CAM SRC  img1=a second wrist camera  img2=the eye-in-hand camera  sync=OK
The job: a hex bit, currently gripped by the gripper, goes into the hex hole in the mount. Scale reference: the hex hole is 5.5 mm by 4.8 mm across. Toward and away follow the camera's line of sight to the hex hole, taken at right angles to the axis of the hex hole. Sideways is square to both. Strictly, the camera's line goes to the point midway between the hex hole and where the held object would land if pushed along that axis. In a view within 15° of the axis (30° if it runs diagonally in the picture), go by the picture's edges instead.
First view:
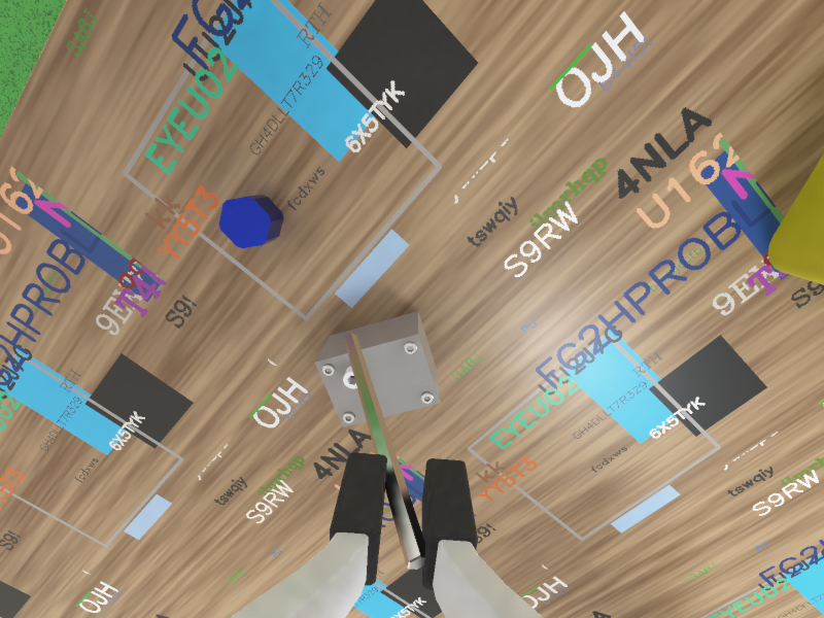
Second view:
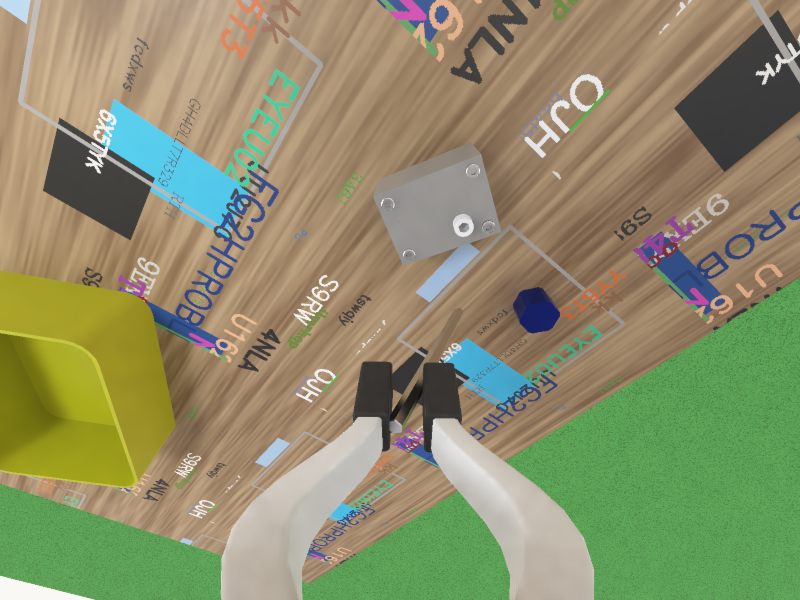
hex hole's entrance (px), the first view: (352, 380)
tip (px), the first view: (350, 338)
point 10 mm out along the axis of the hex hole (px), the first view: (349, 391)
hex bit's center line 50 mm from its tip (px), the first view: (380, 438)
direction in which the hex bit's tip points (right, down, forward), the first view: [-0.30, -0.49, 0.82]
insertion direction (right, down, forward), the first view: [0.02, -0.33, 0.94]
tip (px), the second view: (459, 312)
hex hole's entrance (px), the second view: (464, 227)
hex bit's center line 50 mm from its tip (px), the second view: (428, 366)
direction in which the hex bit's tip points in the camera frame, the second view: [0.36, -0.35, 0.87]
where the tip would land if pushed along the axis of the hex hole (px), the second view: (453, 286)
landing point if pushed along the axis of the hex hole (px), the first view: (359, 316)

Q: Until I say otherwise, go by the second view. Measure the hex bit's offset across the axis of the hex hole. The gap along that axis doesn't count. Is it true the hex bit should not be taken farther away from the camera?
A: Yes

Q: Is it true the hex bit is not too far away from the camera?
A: No

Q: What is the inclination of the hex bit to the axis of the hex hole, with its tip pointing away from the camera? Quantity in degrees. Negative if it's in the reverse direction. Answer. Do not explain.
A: +16

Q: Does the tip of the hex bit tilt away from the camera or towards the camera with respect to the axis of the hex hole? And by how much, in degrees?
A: away, 16°

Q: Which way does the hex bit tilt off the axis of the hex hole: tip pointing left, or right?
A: right

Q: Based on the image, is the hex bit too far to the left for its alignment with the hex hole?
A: Yes

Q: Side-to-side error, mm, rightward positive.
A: -12.5 mm
